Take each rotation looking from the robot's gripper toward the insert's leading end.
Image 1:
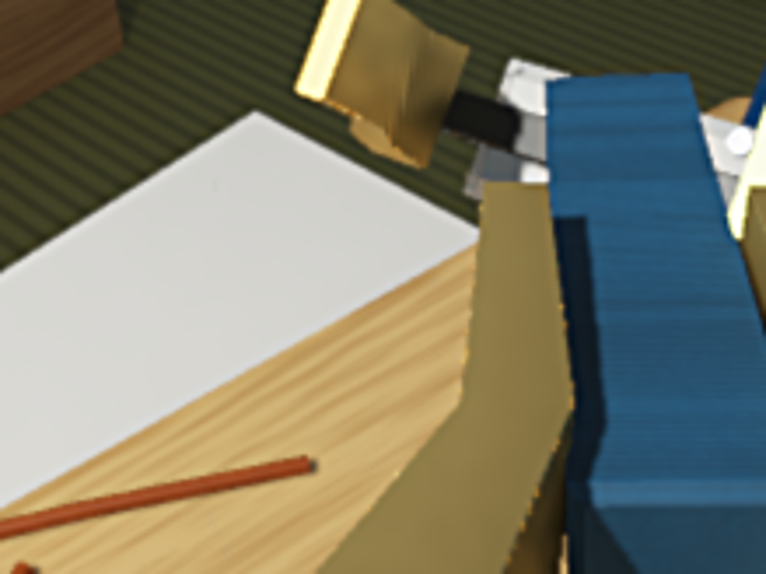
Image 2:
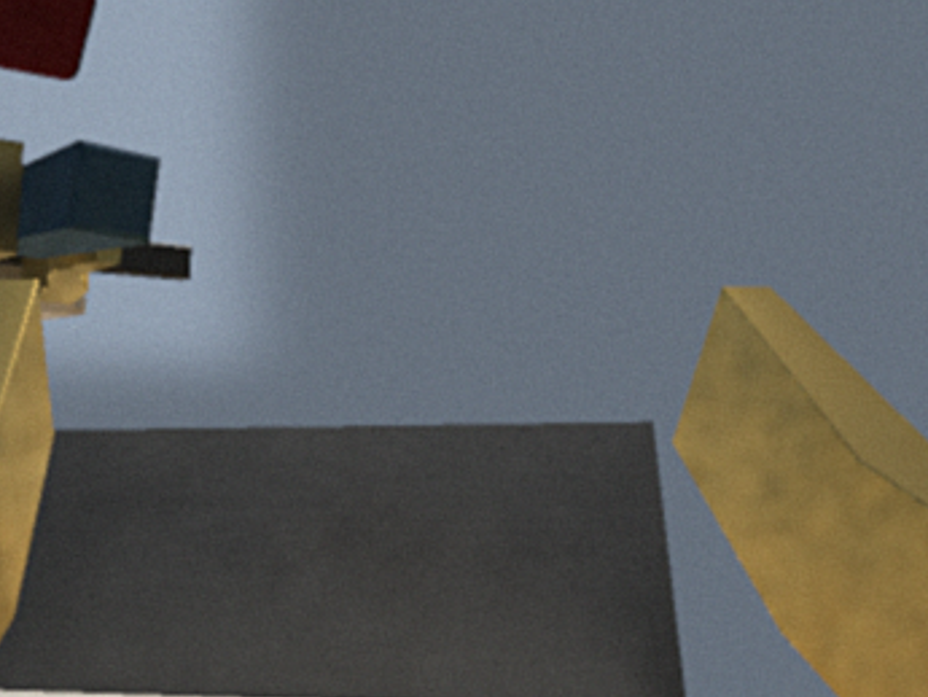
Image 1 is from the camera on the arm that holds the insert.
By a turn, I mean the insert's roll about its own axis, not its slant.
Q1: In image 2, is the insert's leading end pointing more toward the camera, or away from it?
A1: Toward
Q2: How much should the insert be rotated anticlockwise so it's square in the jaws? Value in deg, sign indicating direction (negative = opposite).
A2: -4
